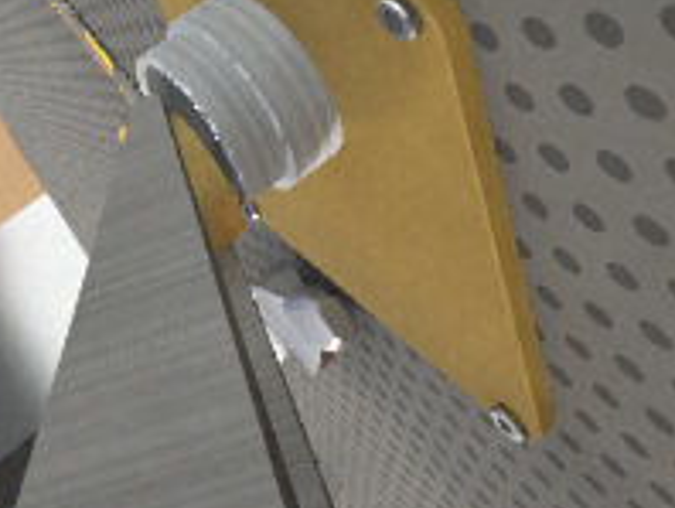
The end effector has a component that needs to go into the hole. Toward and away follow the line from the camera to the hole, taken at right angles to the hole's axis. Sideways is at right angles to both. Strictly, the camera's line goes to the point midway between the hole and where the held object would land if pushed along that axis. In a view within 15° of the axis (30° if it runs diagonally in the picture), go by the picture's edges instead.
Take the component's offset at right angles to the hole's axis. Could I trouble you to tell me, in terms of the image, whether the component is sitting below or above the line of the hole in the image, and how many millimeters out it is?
Below, 5.8 mm
